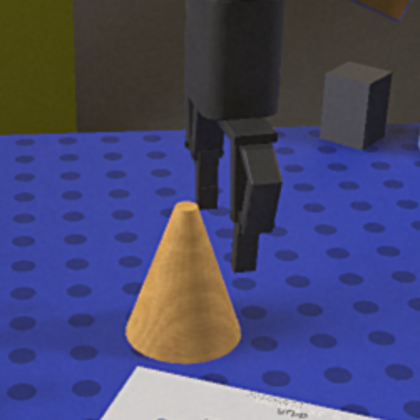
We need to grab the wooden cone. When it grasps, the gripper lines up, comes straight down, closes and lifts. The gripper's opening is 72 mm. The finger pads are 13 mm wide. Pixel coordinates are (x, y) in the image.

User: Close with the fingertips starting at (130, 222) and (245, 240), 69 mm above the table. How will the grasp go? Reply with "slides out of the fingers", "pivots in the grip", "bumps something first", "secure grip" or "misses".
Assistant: secure grip
